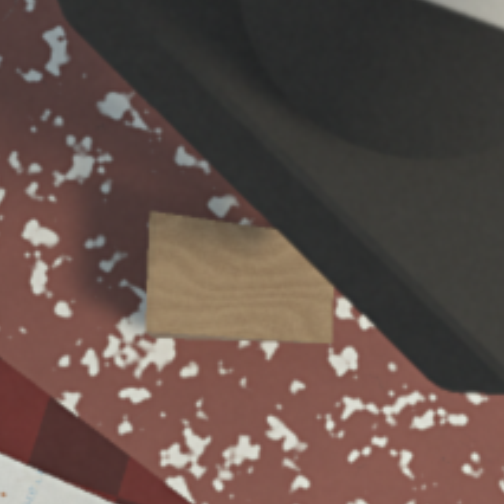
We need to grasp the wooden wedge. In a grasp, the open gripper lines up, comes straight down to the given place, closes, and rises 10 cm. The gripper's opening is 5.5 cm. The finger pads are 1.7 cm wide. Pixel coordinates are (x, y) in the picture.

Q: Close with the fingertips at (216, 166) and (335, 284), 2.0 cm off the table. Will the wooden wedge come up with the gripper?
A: No
